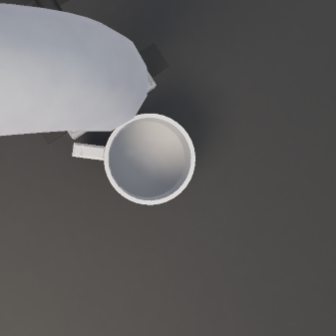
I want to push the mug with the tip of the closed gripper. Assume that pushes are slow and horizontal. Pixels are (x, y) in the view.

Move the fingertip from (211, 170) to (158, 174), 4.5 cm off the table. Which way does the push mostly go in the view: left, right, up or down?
left

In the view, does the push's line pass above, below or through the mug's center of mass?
Below it

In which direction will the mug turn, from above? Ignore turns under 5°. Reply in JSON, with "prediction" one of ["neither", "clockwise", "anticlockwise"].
{"prediction": "clockwise"}
